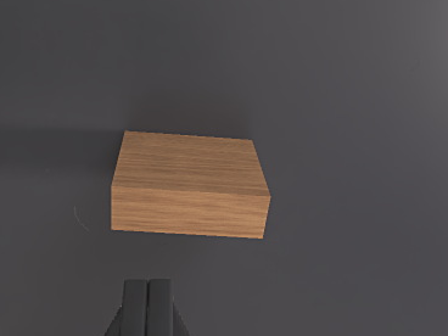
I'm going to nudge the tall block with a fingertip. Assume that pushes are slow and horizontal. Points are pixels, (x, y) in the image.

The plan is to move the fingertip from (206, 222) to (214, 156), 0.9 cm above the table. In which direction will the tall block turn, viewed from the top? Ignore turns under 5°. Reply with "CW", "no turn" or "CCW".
CCW
